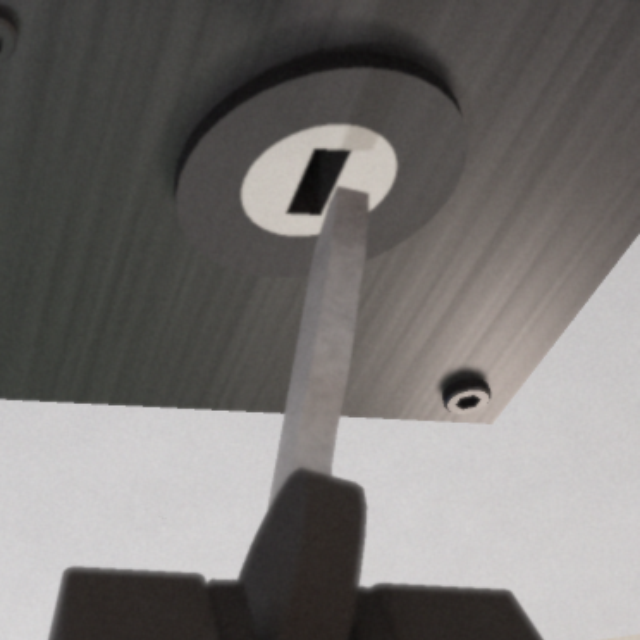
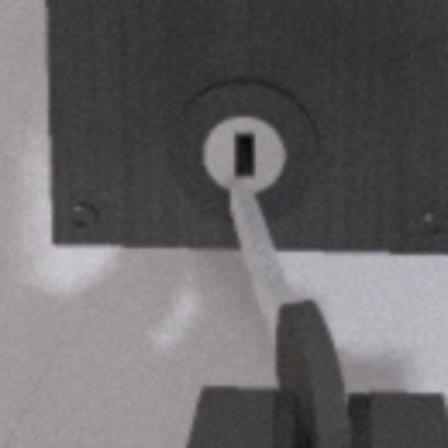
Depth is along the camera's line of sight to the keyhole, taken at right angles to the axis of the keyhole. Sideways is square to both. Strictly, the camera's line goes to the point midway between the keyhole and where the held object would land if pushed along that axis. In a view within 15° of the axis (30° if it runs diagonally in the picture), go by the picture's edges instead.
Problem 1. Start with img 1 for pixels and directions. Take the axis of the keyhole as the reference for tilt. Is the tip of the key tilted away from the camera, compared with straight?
Yes
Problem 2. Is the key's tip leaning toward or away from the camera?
It's leaning away from the camera.
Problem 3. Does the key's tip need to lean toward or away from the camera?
It needs to lean toward the camera.
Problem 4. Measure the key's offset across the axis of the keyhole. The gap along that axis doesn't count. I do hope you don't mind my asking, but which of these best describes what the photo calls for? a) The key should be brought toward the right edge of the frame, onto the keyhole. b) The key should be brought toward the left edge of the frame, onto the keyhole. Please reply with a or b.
b
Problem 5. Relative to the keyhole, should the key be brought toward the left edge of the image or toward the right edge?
It should be brought toward the left edge.
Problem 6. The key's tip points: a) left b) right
b
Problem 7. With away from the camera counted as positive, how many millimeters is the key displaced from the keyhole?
-3 mm
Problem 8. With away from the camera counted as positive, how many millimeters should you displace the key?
3 mm
